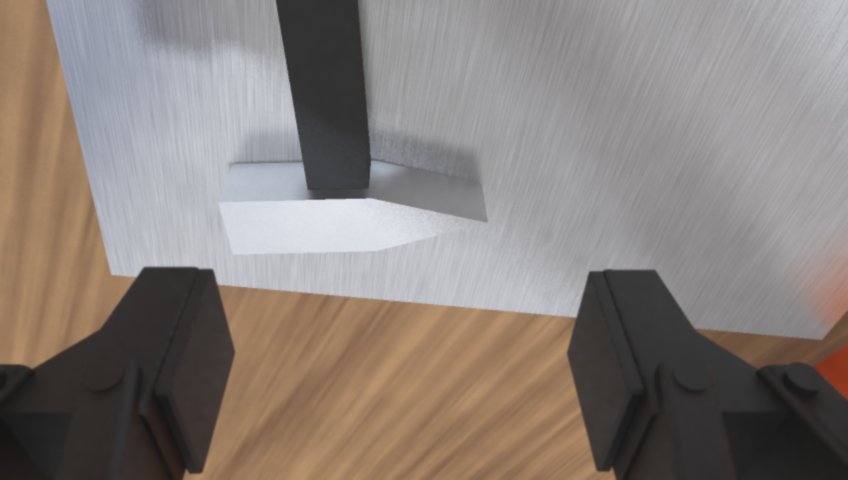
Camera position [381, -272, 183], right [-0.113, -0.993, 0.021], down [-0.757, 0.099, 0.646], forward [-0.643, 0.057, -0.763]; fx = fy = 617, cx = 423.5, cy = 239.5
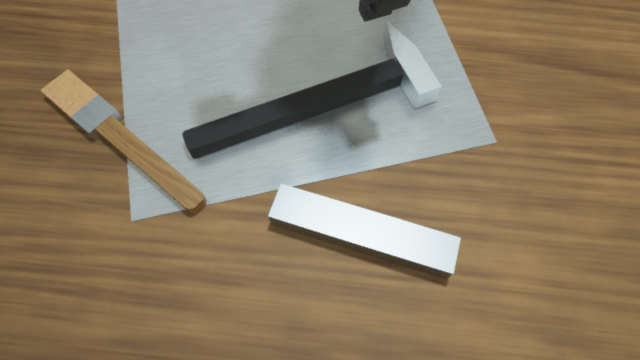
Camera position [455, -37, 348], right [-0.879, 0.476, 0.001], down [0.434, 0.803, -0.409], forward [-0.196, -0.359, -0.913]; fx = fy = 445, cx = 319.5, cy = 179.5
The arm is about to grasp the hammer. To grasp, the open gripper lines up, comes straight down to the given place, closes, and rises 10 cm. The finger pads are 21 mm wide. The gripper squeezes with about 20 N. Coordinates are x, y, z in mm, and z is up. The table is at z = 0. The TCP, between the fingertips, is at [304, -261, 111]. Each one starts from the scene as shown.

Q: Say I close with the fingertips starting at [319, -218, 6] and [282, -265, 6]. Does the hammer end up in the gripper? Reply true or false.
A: true

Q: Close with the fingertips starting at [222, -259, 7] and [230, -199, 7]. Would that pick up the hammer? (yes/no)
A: no

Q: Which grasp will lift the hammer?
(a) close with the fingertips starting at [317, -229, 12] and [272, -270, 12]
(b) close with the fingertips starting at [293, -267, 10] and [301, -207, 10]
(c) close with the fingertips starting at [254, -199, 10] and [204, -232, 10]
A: (b)

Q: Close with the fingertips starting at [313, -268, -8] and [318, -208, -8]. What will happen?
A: A finger hits the table on the way in.

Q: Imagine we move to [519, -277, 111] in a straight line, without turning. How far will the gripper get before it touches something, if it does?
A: All the way

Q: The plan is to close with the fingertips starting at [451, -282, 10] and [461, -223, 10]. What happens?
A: It swings in the fingers, since they grip too far from its center of mass.
